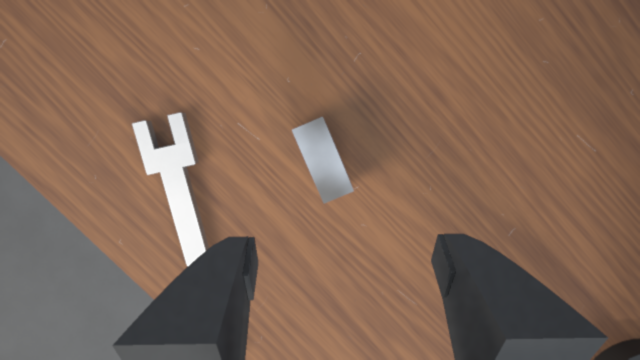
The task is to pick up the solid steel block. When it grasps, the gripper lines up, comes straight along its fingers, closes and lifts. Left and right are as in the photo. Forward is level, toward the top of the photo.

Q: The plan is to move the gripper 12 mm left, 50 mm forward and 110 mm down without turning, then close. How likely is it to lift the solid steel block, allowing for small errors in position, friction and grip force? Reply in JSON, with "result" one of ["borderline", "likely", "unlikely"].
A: {"result": "borderline"}
